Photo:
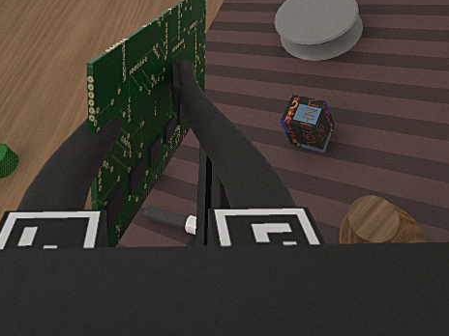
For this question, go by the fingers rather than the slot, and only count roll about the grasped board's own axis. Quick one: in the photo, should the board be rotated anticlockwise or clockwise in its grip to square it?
It should be rotated anticlockwise in its grip.
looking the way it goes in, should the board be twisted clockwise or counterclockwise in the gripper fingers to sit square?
counterclockwise
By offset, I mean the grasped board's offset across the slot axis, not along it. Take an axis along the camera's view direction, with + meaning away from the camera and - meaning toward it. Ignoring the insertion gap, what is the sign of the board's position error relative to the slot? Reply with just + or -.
-
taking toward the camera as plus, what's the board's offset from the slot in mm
+0.9 mm
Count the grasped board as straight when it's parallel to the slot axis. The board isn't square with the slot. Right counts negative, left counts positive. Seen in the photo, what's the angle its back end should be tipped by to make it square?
23°
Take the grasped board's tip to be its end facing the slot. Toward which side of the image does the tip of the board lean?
Left
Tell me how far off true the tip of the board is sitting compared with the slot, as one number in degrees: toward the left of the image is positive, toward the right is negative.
23°
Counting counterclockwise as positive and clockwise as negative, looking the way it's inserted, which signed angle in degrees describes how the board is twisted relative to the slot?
-12°
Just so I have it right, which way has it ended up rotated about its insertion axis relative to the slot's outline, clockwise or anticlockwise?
Clockwise
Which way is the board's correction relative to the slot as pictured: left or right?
Right
